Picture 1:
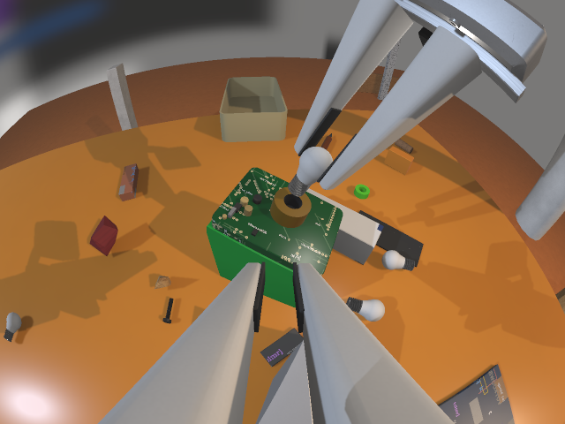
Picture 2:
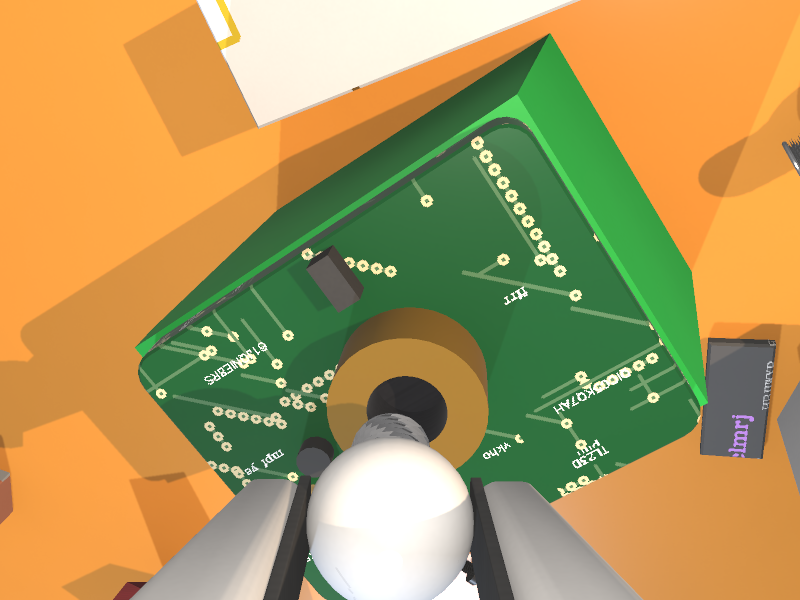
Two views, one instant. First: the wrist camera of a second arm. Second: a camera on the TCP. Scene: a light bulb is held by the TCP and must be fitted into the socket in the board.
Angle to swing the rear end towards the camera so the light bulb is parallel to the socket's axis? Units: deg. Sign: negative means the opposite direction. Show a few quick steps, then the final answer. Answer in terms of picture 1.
If it were straight, the light bulb would be seen about 46° from end-on
It's seen about 53° from end-on
Its rear end leans 53 - 46 = 7° farther from the camera, so its leading end points closer to the camera
Answer: 7

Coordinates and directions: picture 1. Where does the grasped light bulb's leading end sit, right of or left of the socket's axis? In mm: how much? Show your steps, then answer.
Leading end at (295, 189), socket at (293, 201)
Gap along the axis ≈ 10.2 mm
Pushed straight in, it lands at (291, 199)
Its miss has a component of 2.5 px left
Scale that way ≈ 1.48 px/mm
Offset = 2.5 / 1.48 = 1.7 mm
Answer: Left, 1.7 mm

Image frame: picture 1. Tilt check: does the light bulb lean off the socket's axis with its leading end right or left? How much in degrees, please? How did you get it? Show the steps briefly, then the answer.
Leading end at (295, 189)
30 mm back along its center line: (320, 157)
If it were straight, that would be at (310, 155)
The difference has a component of 10.1 px right
At about 1.75 px/mm, that's 10.1 / 1.75 = 5.8 mm
Its rear end leans asin(5.8 / 30) = 11° that way, so its leading end points left
Answer: Left, 11 degrees
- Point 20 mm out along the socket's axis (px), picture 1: (302, 181)
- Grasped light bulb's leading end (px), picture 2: (391, 449)
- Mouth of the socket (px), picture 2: (406, 412)
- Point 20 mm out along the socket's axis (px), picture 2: (396, 483)
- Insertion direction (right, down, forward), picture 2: [0.08, -0.36, 0.93]
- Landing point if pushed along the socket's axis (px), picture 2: (396, 415)

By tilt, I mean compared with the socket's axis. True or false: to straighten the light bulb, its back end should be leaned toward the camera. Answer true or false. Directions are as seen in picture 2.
false

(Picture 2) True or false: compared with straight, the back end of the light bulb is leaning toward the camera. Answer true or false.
true

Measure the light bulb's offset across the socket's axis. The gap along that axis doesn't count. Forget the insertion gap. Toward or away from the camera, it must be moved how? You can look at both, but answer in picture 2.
Toward the camera
